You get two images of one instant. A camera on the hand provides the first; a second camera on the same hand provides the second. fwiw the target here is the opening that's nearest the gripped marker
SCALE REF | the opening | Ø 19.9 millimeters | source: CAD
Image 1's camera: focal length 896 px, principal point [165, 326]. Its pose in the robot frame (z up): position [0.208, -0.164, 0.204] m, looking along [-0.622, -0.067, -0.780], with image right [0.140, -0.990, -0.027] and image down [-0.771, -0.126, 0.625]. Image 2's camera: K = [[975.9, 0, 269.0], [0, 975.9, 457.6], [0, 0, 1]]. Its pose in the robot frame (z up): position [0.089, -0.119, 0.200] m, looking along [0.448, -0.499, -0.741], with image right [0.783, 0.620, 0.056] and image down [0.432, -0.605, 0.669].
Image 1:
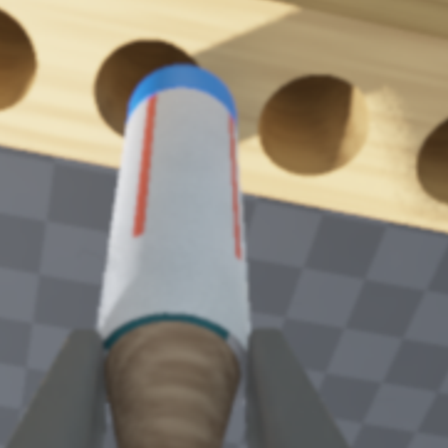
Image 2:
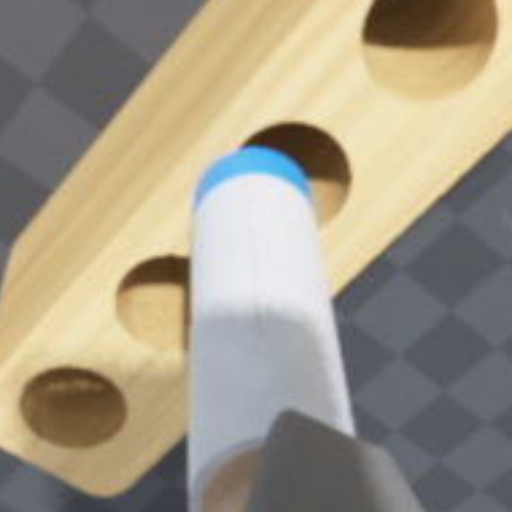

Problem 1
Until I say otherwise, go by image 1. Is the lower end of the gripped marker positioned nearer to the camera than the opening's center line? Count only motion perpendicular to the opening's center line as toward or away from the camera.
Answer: No
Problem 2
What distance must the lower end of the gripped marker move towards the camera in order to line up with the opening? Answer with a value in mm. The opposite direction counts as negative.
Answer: 3.3
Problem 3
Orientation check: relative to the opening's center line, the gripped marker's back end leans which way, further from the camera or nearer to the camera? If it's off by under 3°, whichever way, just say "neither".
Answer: neither
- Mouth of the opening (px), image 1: [150, 93]
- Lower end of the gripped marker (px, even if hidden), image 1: [182, 114]
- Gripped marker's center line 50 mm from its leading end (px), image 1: [175, 282]
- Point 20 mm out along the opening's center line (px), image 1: [144, 147]
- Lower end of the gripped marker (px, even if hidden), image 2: [251, 202]
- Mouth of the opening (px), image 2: [289, 182]
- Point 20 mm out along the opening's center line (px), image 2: [299, 247]
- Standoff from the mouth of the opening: 0.2 mm
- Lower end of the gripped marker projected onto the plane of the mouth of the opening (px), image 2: [251, 201]
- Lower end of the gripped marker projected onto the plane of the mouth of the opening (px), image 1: [182, 113]
